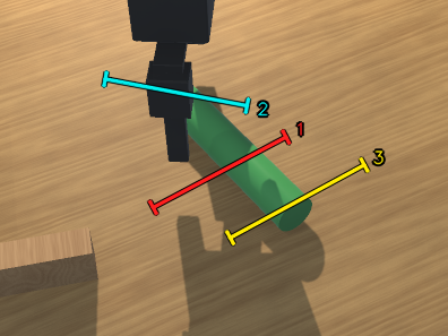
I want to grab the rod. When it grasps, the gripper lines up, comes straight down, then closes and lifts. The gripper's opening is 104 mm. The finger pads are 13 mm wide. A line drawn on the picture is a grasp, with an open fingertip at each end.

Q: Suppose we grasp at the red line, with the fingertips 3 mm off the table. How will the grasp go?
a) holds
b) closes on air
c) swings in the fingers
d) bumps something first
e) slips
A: a
